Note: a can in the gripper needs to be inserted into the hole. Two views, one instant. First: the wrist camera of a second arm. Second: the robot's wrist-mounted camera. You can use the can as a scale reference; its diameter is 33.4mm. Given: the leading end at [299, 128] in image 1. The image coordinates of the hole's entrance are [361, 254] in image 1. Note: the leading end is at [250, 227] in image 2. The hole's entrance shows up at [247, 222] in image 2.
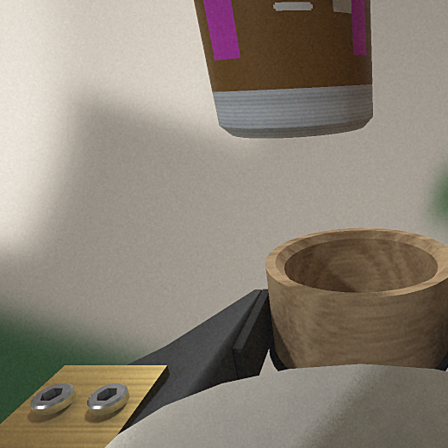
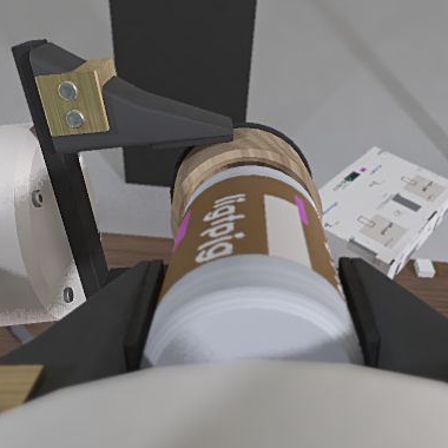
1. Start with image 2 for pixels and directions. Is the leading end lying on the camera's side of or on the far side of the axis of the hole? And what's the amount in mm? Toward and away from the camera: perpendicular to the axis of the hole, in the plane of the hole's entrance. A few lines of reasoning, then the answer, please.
Image 2: leading end at [250, 227], hole at [247, 222]
Image 1: leading end at [299, 128], hole at [361, 254]
Let g be the gap along the axis, d the offset away from image 2's camera, and s the offset to the right in image 2
s ≈ 0.6 mm
In image 2 it looks 1.5 mm out along the axis: 0.45 g + 0.89 d = 1.5
In image 1 it looks 28.5 mm out along the axis: 0.93 g + 0.02 d + 0.35 s = 28.5
Solving: g = 30.7 mm, d = -13.8 mm
Answer: camera's side, 13.8 mm
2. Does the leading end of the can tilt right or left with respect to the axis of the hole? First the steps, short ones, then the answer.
Leading end at [250, 227]
30 mm back along its center line: [251, 294]
If it were straight, that would be at [264, 297]
The difference has a component of 11.7 px left
At about 5.19 px/mm, that's 11.7 / 5.19 = 2.3 mm
Its tail end leans asin(2.3 / 30) = 4° that way, so its leading end points right
Answer: right
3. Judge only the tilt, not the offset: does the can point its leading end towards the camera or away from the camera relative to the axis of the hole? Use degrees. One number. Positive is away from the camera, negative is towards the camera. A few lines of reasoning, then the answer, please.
If it were straight, the can would be seen about 27° from end-on
It's seen about 25° from end-on
Its tail end leans 27 - 25 = 2° towards the camera, so its leading end points away from the camera
Answer: 2
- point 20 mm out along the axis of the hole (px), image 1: [360, 175]
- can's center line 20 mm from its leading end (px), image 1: [287, 24]
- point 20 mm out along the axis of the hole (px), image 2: [253, 253]
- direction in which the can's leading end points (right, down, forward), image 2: [-0.02, -0.42, 0.91]
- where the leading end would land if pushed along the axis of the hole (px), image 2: [242, 182]
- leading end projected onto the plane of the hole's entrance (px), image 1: [307, 255]
